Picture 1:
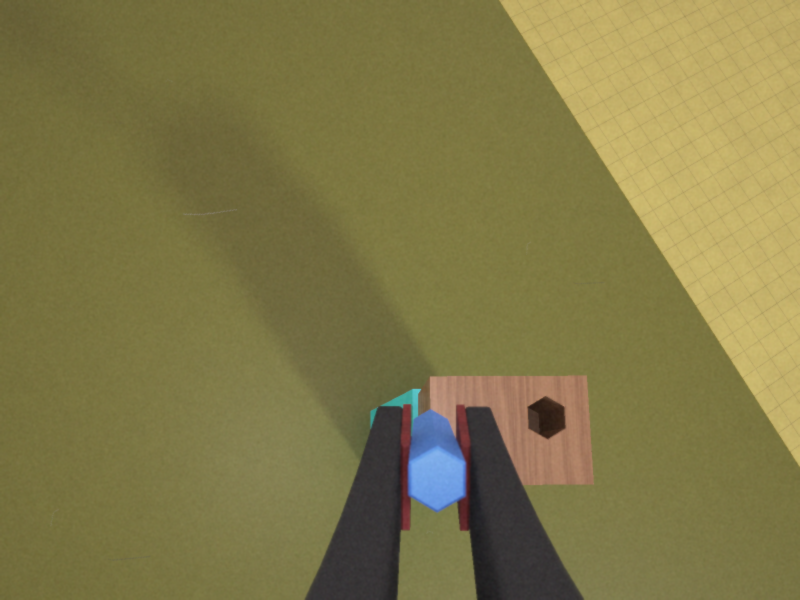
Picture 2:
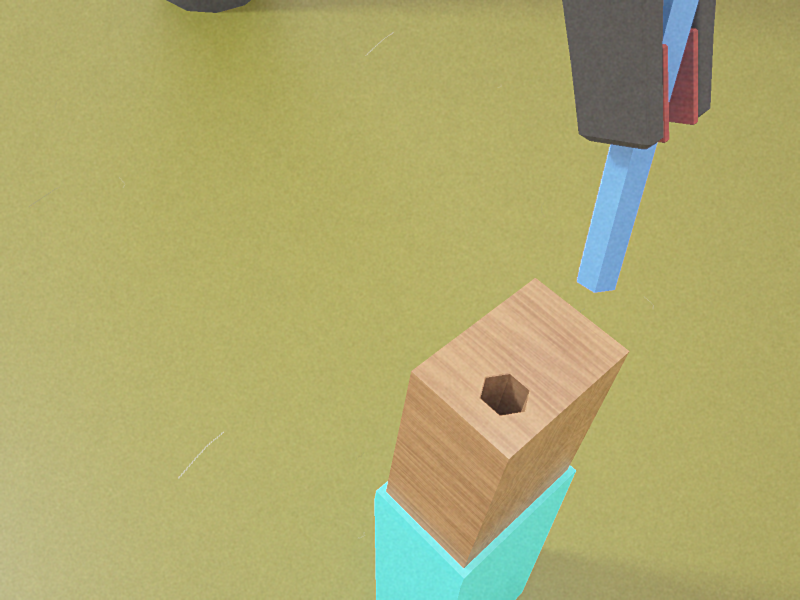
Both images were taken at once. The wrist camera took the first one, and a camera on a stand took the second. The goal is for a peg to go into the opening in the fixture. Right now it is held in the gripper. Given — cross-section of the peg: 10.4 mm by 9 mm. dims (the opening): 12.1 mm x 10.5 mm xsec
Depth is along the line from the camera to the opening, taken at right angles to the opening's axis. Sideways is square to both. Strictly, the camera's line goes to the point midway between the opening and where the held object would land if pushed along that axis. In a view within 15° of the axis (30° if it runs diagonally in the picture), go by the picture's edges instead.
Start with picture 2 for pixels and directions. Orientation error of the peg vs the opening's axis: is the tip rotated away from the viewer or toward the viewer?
toward
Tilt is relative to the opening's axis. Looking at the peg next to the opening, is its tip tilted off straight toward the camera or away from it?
Its tip is tilted off toward the camera.
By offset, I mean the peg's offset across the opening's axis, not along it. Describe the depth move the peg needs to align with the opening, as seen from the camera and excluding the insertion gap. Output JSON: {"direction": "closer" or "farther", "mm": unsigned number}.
{"direction": "closer", "mm": 33}
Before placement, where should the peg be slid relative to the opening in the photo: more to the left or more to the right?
It should be slid more to the left.
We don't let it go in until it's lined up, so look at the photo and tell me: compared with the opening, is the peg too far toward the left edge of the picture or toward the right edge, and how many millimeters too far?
Toward the right edge, 10 mm
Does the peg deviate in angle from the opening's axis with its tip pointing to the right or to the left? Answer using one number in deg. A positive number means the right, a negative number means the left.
6
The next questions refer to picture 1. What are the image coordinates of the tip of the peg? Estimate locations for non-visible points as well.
(430, 428)
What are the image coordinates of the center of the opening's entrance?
(546, 417)
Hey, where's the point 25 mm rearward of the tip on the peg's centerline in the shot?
(432, 440)
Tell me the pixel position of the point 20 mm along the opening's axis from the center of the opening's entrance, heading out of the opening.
(565, 412)
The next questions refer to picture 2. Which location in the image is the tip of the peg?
(596, 280)
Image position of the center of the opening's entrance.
(505, 393)
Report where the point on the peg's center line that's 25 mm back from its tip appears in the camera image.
(619, 194)
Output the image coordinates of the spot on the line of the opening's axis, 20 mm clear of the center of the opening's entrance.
(524, 341)
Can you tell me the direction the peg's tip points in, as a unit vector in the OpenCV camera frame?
[-0.06, 0.74, 0.67]
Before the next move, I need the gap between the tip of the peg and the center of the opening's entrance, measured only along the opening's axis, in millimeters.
12
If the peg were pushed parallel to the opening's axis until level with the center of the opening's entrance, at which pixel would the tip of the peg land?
(583, 311)
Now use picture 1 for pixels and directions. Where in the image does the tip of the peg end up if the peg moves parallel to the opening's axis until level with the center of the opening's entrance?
(427, 430)
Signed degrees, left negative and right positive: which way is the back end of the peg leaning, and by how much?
-4°
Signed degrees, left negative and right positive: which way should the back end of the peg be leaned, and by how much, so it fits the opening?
+4°
